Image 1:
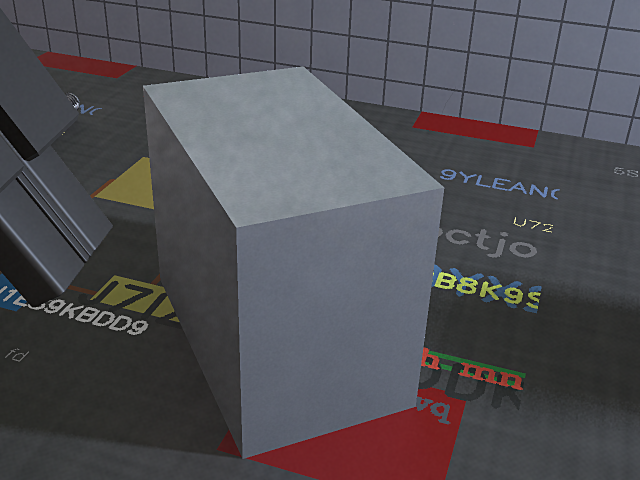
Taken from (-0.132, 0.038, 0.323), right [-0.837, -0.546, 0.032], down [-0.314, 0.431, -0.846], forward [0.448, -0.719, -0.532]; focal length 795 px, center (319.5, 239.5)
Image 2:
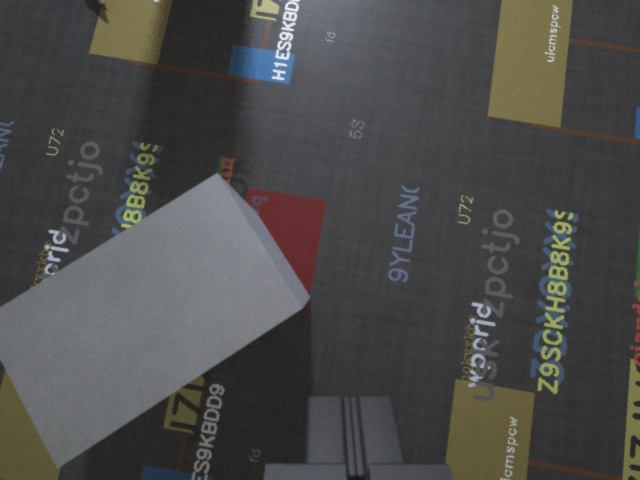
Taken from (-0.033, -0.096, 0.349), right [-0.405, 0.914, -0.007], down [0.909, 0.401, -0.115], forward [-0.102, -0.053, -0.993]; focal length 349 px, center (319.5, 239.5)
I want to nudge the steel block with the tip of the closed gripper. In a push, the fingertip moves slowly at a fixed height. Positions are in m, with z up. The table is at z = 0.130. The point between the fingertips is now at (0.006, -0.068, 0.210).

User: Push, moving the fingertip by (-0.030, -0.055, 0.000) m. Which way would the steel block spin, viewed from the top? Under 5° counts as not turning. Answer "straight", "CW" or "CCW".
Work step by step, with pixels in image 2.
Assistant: The push goes from (349, 405) to (251, 272).
In image 2, it goes mostly up.
The center of mass is at (185, 305). Projected to the push's height, it's at (147, 312).
The push's line passes right of the center of mass.
Pushing up, right of the center of mass, turns it counterclockwise.
Answer: CCW
